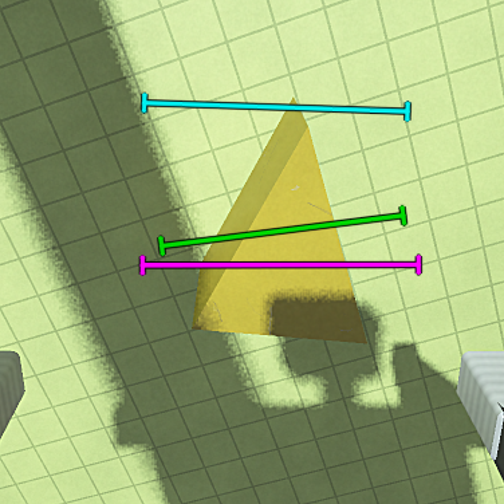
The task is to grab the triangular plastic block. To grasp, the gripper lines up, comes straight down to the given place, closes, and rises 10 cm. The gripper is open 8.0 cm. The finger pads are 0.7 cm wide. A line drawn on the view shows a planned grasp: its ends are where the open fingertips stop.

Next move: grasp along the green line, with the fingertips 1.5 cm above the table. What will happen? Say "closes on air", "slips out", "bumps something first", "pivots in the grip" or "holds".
holds
